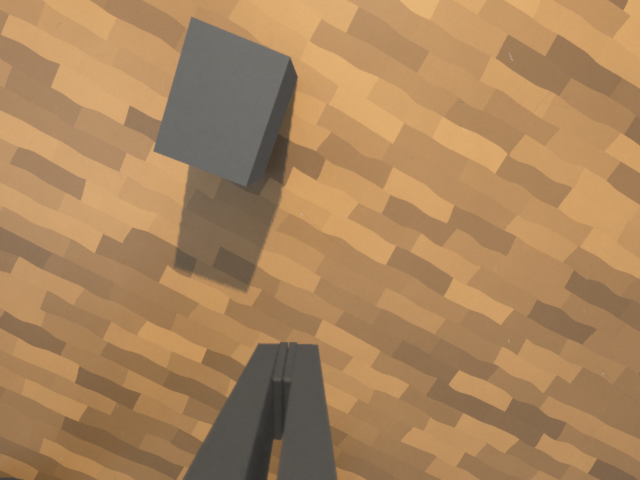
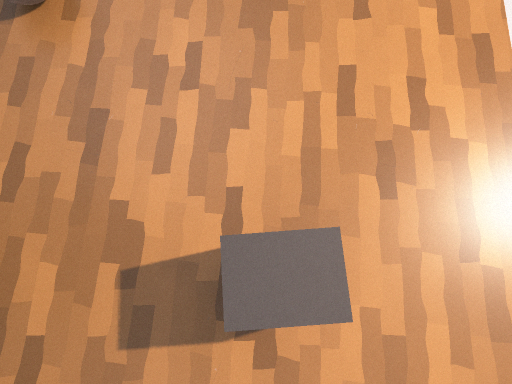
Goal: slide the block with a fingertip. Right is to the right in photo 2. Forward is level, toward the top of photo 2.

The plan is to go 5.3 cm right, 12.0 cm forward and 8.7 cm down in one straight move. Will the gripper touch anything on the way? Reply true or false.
false
